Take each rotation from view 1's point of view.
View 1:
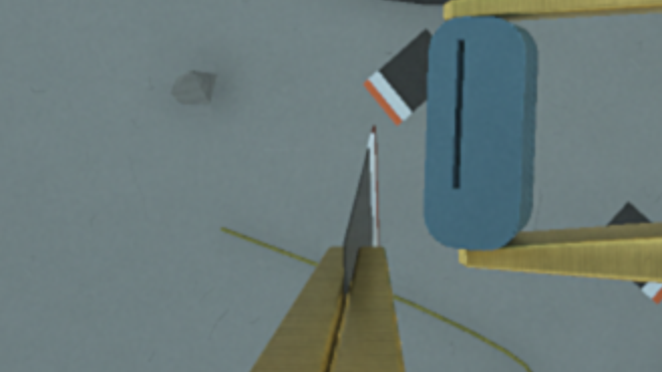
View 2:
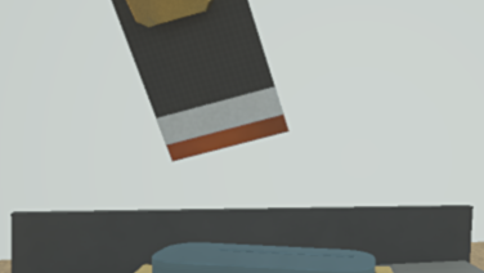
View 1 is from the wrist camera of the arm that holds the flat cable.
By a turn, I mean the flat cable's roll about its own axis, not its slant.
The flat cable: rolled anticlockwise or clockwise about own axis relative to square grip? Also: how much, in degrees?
0°
